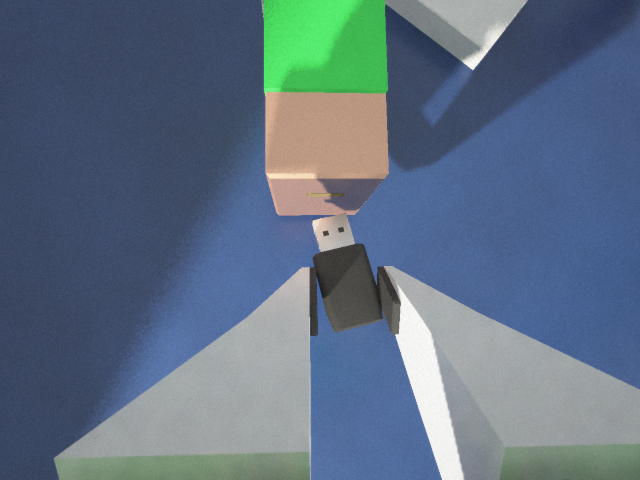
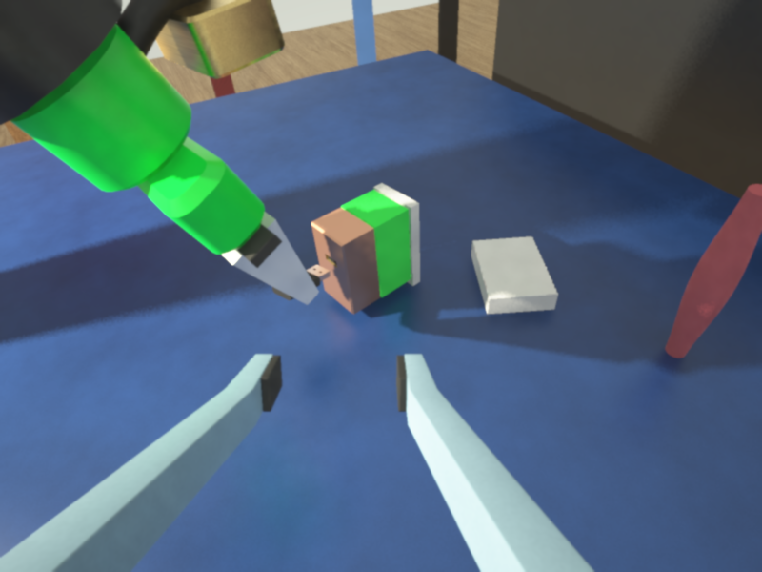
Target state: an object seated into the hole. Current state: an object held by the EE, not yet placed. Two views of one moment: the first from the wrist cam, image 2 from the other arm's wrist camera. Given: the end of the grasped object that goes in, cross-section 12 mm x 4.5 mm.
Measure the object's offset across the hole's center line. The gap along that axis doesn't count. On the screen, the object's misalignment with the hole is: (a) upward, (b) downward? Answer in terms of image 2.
(b) downward
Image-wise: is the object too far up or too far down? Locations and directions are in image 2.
Too far down
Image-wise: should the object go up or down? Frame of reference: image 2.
Up
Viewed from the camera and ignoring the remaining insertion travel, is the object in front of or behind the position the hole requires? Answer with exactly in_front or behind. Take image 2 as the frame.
behind
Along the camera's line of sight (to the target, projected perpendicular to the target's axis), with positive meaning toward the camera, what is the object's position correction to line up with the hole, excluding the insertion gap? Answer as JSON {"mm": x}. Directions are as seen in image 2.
{"mm": 1}
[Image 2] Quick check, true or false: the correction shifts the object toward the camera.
True
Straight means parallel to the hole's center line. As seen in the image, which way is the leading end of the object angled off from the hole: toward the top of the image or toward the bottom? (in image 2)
bottom
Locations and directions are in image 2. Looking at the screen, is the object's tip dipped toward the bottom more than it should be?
Yes
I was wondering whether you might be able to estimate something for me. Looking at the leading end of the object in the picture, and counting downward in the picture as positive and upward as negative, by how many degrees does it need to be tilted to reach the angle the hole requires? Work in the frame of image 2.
-1.6°
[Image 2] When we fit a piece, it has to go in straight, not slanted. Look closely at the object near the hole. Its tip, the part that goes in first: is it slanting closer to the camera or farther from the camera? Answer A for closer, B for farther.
B
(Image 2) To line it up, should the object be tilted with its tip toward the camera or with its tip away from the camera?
Tilt it 18.3° with its tip toward the camera.
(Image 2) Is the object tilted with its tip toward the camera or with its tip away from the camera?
It's tilted 18.3° with its tip away from the camera.
